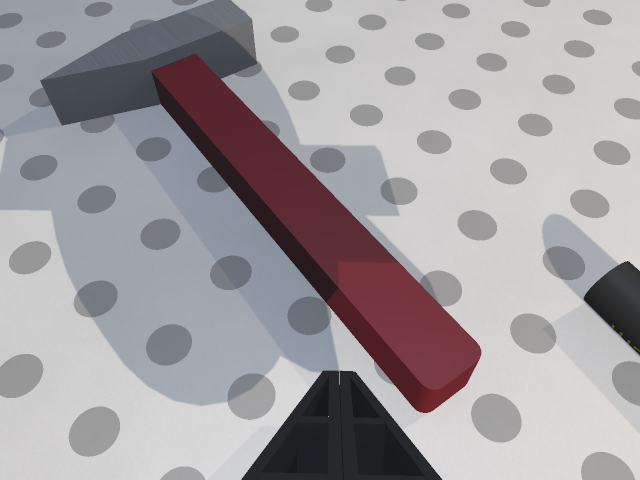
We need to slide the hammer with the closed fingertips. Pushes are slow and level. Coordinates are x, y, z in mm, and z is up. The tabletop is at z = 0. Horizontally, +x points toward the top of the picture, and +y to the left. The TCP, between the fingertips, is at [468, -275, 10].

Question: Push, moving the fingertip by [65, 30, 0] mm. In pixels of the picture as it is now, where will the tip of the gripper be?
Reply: [240, 191]

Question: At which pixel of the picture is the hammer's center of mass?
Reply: [181, 71]

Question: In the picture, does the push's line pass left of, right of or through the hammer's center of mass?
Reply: Through it

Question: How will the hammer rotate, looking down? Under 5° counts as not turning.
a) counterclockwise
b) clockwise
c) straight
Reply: c

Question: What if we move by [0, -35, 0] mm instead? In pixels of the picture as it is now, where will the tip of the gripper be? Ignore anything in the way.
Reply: [484, 389]

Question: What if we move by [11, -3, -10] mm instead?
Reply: [348, 365]

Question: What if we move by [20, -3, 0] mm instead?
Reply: [350, 316]
